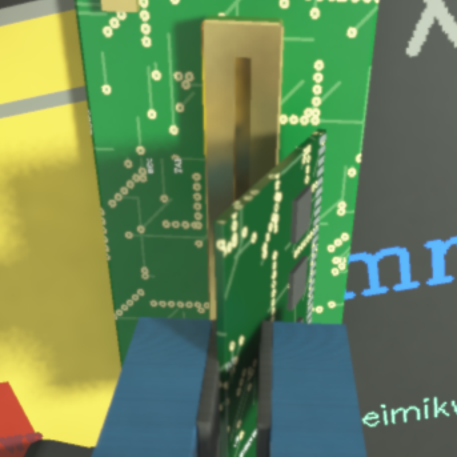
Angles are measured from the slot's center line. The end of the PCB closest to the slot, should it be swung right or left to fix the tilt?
It should be swung left.
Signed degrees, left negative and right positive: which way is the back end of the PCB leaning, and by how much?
-20°
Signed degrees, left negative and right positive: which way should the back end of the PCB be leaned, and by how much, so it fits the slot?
+20°
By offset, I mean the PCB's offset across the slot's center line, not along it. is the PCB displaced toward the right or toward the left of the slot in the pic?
toward the right
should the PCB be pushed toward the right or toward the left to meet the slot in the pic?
toward the left
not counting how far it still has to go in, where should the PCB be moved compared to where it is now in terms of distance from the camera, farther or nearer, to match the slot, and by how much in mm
nearer, 11 mm
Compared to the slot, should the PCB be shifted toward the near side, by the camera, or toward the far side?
Toward the near side, 11 mm.
